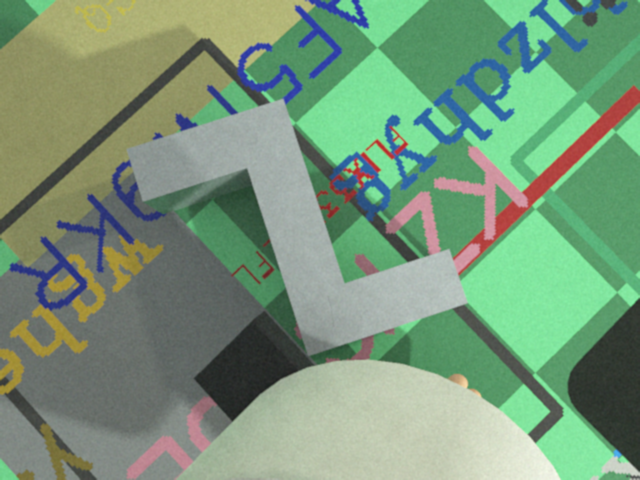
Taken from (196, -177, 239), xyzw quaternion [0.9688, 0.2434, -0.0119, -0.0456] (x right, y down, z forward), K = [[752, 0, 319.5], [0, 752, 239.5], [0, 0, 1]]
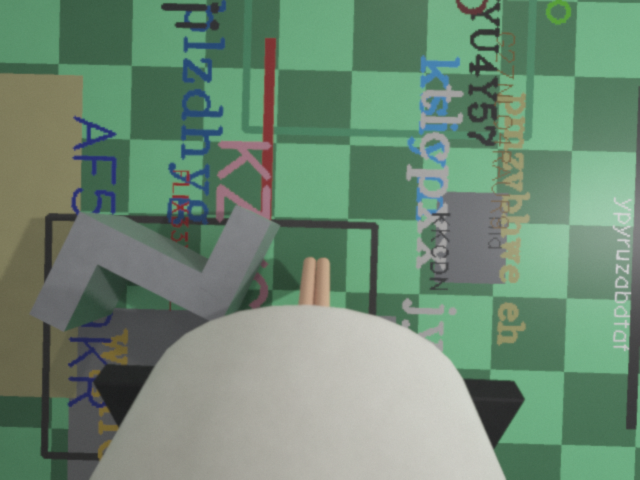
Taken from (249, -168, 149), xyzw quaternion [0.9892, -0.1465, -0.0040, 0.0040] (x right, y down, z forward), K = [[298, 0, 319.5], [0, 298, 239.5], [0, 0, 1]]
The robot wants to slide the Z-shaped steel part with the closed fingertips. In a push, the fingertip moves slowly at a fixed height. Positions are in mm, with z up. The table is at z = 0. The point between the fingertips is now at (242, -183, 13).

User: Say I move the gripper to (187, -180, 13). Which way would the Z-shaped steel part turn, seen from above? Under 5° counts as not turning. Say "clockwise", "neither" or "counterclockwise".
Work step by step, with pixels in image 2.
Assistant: The push goes from (316, 273) to (200, 302).
In image 2, it goes mostly left.
The center of mass is at (167, 265).
The push's line passes below the center of mass.
Pushing left, below the center of mass, turns it clockwise.
Answer: clockwise

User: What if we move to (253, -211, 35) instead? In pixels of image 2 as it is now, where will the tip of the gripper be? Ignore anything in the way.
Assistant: (362, 342)

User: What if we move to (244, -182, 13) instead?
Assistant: (319, 271)
